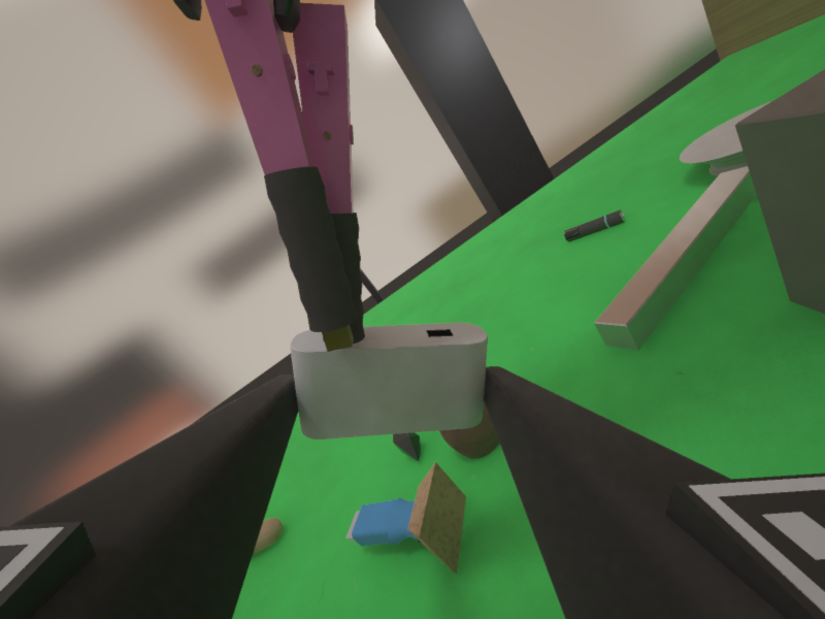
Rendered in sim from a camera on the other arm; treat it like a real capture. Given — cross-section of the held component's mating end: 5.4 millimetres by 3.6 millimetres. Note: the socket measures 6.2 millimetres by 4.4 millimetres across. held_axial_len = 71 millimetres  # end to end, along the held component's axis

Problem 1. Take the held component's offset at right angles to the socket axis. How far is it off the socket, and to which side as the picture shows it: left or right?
23.2 mm to the left
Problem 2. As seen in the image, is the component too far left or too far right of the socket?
Too far left
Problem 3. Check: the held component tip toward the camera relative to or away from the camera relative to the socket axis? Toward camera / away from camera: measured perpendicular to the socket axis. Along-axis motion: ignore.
Toward
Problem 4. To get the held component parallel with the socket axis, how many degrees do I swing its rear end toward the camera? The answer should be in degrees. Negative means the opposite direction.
-1
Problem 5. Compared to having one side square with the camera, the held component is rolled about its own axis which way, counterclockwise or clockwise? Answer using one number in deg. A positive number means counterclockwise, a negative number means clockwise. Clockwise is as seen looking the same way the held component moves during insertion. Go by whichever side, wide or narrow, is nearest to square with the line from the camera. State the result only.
-12
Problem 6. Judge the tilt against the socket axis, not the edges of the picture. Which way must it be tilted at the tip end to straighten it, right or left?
left
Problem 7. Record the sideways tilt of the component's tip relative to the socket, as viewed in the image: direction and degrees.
Right, 10°
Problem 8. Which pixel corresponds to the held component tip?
[340, 345]
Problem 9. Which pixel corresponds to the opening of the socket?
[439, 333]
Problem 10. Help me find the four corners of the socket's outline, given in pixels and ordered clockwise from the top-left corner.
[426, 330], [449, 329], [453, 335], [429, 336]
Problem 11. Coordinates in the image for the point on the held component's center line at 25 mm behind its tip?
[307, 229]
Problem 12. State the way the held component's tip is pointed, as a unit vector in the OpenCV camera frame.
[0.18, 0.93, 0.33]
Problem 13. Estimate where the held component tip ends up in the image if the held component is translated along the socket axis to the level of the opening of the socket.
[341, 356]
